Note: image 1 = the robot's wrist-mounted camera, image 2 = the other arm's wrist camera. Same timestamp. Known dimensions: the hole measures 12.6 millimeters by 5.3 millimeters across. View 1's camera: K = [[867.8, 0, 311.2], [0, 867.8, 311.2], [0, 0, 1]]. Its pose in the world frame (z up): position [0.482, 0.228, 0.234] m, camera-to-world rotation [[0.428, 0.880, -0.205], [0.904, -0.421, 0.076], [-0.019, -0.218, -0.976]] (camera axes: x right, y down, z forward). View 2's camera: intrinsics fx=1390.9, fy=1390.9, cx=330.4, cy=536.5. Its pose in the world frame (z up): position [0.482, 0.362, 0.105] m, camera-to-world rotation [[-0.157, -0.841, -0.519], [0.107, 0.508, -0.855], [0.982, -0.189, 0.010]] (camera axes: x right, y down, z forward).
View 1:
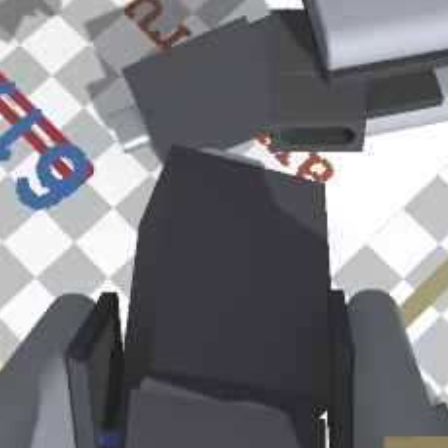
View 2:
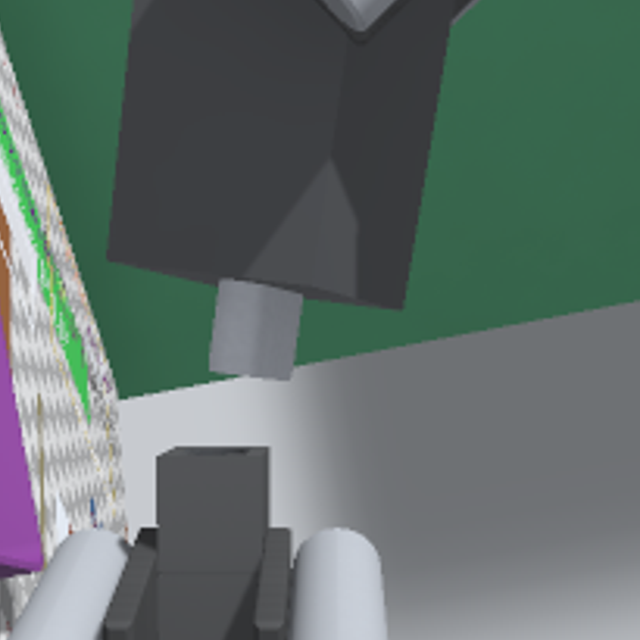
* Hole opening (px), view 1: [317, 137]
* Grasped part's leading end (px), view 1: [230, 163]
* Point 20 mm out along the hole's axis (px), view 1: [319, 242]
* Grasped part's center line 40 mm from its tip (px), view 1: [222, 383]
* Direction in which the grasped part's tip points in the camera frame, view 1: [-0.02, -0.85, 0.52]
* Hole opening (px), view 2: [216, 451]
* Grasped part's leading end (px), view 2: [250, 376]
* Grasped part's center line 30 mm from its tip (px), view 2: [293, 60]
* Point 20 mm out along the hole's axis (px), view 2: [214, 218]
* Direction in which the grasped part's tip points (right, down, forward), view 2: [-0.14, 0.98, 0.12]
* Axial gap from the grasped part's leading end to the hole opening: 6.5 mm
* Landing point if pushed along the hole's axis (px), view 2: [250, 443]
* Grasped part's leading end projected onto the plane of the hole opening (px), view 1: [231, 129]
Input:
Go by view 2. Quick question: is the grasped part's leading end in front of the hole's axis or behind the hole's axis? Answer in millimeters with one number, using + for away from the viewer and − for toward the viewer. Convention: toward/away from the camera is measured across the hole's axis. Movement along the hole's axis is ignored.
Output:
14.1
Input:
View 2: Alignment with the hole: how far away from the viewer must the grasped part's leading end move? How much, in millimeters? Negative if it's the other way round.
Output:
-14.1
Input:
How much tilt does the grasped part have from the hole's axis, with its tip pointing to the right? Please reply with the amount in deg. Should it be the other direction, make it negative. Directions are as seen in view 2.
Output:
-8
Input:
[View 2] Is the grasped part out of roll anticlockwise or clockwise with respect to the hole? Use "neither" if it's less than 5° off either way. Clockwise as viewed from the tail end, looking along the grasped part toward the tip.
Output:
Clockwise
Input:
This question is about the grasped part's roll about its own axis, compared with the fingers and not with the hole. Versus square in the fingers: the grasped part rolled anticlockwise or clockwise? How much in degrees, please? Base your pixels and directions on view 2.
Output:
Clockwise, 22°
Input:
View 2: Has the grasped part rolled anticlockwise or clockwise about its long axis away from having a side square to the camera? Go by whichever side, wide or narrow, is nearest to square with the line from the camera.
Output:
Clockwise
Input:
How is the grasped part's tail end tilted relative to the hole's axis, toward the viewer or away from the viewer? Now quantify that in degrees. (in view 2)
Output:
Toward, 1°
